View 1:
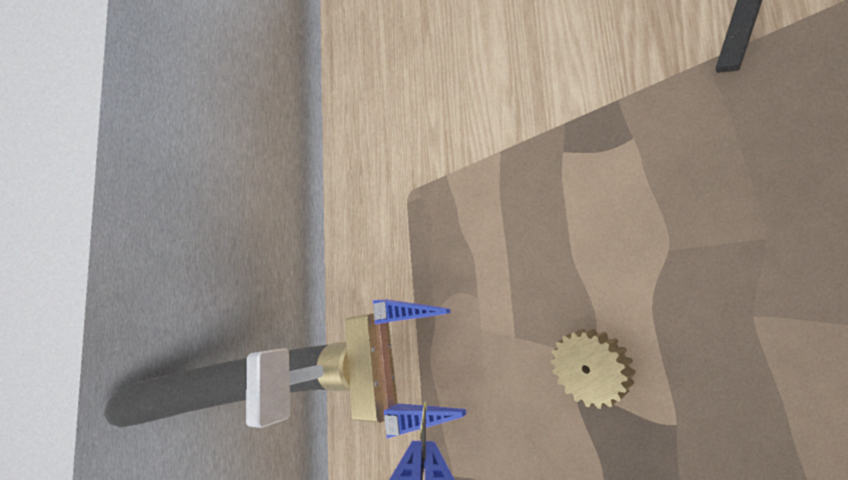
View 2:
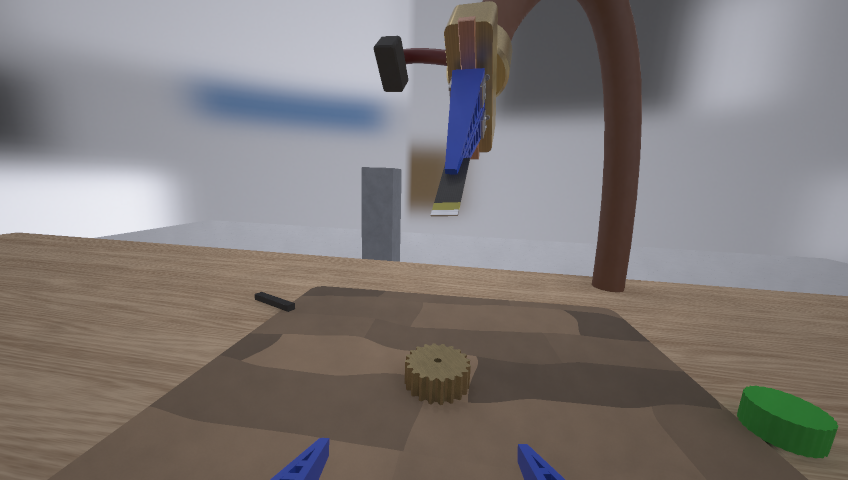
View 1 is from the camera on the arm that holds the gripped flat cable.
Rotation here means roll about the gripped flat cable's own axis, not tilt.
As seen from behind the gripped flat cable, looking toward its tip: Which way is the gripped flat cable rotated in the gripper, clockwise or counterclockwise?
clockwise
